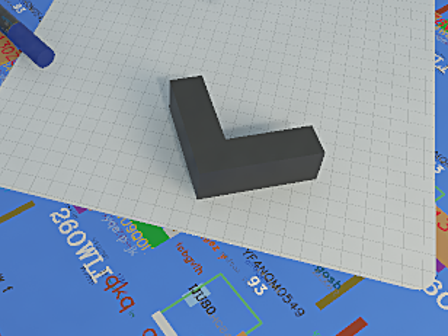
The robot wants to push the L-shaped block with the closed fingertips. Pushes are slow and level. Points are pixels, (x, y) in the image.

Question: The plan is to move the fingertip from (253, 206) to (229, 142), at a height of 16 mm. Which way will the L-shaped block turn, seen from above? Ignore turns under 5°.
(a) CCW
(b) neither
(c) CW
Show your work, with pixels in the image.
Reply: In the image, it goes mostly up.
The center of mass is at (228, 144).
The push's line passes through the center of mass.
Pushing up, through the center of mass, slides it with almost no turn.
Answer: b
